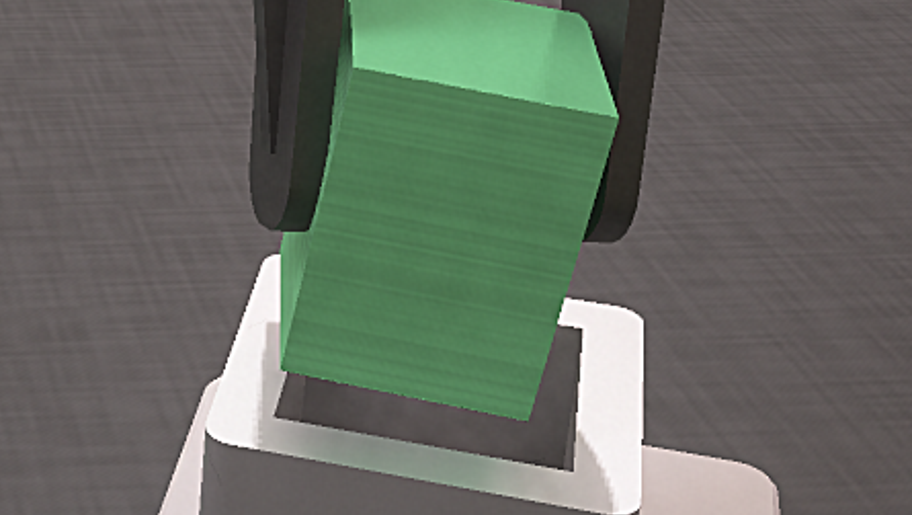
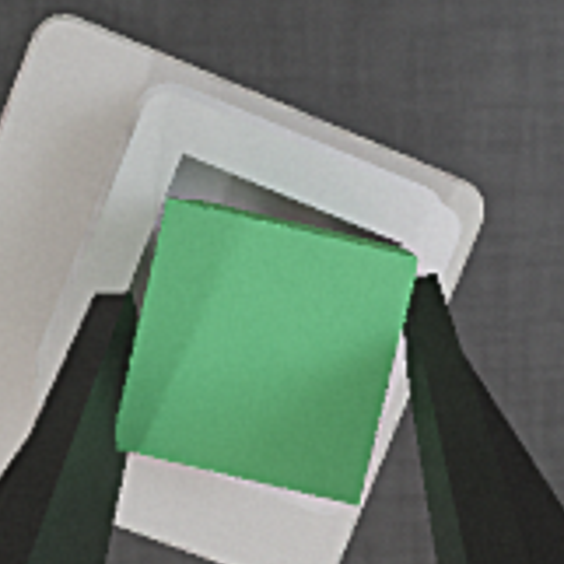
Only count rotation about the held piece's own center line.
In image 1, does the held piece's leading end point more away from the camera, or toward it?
away

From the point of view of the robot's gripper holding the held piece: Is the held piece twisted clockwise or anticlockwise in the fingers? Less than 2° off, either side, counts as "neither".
clockwise

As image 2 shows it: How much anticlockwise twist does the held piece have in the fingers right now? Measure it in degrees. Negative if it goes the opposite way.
-16.7

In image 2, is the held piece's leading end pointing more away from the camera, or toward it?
away
